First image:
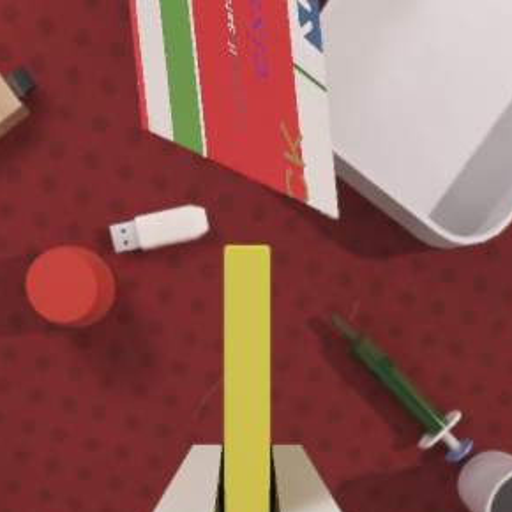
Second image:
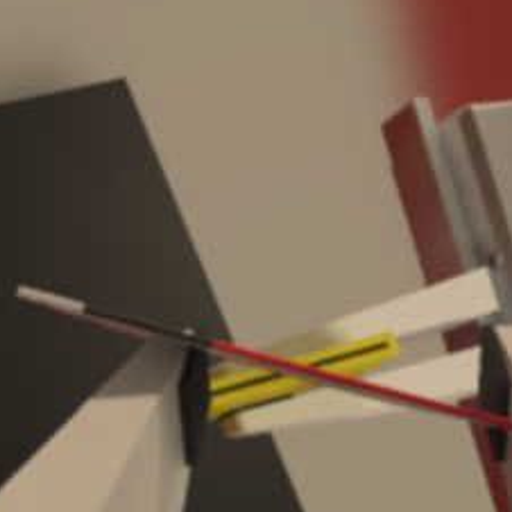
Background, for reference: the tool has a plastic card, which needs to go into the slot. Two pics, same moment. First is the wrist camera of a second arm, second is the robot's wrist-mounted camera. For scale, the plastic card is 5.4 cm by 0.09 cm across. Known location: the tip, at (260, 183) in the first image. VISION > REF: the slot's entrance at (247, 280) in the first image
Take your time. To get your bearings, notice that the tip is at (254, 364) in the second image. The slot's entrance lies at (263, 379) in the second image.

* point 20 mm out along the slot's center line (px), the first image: (247, 139)
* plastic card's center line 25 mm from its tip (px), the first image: (243, 11)
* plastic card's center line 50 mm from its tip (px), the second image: (265, 363)
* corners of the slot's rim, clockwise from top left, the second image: (136, 411), (382, 342), (383, 348), (138, 417)
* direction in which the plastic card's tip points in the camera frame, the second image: [-0.12, -0.02, 0.99]
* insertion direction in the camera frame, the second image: [-0.16, 0.10, 0.98]
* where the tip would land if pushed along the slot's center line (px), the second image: (249, 373)
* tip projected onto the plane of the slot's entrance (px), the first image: (260, 283)
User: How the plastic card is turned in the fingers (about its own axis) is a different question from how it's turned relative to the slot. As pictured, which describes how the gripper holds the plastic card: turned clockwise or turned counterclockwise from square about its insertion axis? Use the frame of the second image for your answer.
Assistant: It's held turned clockwise from square.
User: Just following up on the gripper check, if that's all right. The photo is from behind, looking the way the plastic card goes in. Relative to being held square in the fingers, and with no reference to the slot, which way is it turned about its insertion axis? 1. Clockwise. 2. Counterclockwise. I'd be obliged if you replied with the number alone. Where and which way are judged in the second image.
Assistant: 1
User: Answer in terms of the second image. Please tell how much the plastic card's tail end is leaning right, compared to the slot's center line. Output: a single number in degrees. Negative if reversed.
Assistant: -2.2
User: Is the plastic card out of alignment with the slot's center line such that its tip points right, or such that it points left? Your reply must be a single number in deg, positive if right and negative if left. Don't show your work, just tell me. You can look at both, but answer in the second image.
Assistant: 2.2
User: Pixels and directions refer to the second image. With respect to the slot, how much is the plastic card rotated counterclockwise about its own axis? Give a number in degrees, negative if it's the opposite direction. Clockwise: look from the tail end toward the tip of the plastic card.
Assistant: -31.1
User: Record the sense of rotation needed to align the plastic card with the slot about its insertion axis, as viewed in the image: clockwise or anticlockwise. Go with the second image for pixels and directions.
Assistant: anticlockwise
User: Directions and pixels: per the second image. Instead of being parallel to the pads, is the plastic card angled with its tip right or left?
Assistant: left
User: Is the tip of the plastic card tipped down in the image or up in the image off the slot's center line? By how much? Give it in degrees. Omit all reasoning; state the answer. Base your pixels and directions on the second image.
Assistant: up, 6.7°
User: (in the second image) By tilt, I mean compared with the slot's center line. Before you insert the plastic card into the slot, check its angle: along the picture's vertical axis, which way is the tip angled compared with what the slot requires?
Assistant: Up
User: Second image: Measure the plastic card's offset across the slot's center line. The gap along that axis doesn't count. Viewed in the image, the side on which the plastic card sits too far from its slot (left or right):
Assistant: Left
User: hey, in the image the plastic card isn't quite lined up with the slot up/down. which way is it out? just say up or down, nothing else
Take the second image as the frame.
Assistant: up
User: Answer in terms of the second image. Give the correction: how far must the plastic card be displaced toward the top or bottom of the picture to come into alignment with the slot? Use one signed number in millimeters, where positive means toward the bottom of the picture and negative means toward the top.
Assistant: +1.2 mm
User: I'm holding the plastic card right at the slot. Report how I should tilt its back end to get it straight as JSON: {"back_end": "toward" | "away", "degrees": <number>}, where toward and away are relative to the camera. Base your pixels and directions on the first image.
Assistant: {"back_end": "toward", "degrees": 4.0}
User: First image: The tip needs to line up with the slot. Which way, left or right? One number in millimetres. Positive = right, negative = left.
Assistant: -2.0
